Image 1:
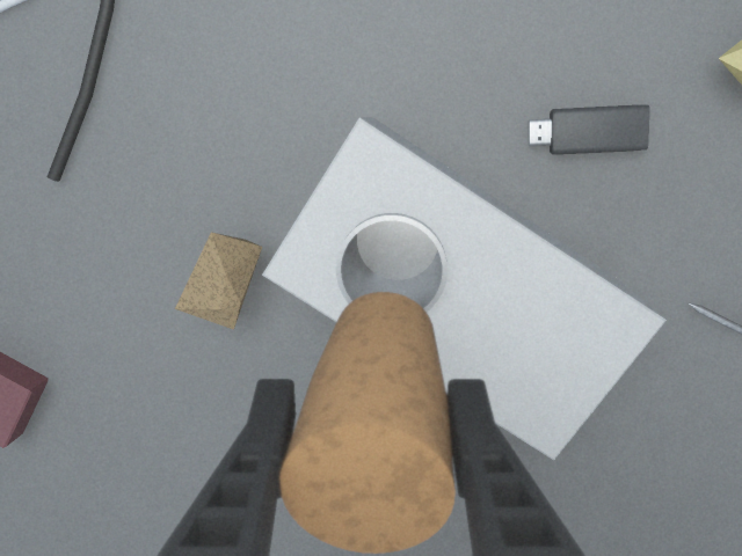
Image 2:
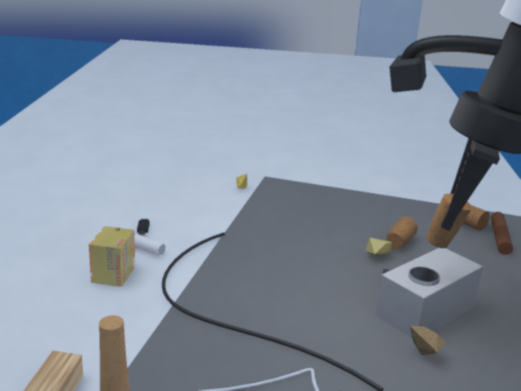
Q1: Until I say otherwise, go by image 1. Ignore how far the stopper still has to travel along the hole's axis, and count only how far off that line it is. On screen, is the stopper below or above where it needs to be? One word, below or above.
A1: below
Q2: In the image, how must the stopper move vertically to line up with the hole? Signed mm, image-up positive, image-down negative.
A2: +5.7 mm
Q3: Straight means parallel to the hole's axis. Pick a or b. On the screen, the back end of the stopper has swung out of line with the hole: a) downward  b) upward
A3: a
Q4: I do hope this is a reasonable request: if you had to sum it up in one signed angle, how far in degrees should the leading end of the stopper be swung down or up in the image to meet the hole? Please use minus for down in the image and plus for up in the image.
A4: -15°
